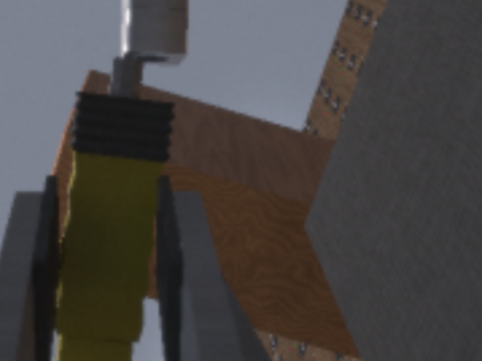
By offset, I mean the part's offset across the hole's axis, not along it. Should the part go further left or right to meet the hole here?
right

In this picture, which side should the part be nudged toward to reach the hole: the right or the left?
It should be nudged toward the right.

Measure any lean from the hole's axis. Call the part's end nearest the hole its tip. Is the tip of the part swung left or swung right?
It's swung right.

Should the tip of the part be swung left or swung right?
It should be swung left.

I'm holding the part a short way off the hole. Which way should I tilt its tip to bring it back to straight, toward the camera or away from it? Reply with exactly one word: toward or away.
away
